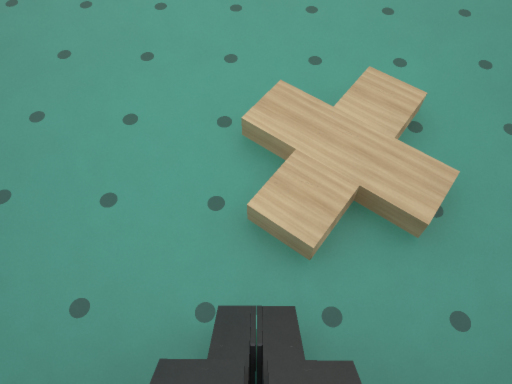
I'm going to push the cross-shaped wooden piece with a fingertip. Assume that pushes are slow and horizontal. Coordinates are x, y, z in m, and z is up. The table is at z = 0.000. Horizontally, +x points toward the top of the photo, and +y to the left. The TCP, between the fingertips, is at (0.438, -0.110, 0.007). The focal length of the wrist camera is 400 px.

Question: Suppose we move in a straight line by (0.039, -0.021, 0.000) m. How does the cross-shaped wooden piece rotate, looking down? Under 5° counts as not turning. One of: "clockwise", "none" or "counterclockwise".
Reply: none

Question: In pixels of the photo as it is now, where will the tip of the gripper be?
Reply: (311, 219)
